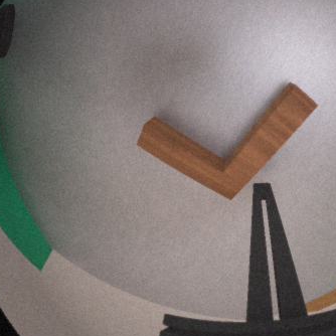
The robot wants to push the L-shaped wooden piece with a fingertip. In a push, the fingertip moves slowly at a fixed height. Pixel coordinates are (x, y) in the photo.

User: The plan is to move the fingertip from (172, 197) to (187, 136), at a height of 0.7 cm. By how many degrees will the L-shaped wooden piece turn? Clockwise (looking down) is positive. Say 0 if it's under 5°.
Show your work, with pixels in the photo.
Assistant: In the photo, it goes mostly up.
The center of mass is at (225, 148).
The push's line passes left of the center of mass.
Pushing up, left of the center of mass, turns it clockwise.
Answer: 21
